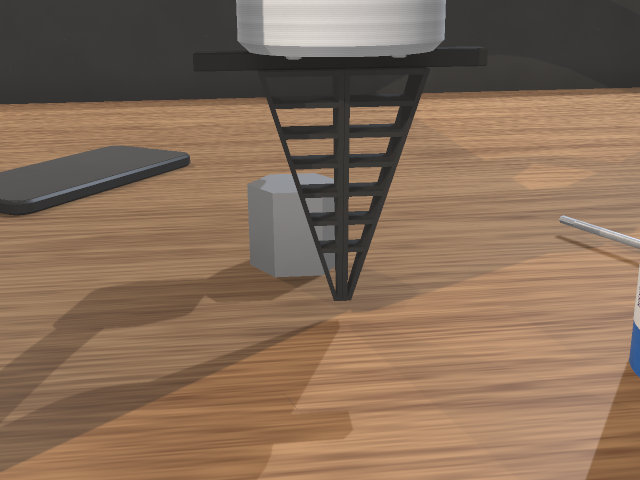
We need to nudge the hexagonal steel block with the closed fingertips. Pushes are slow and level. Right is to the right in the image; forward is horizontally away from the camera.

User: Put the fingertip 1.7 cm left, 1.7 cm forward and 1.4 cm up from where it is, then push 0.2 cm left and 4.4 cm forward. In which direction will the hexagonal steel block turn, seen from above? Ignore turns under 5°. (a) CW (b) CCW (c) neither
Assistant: c

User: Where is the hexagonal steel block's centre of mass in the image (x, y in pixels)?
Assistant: [295, 223]
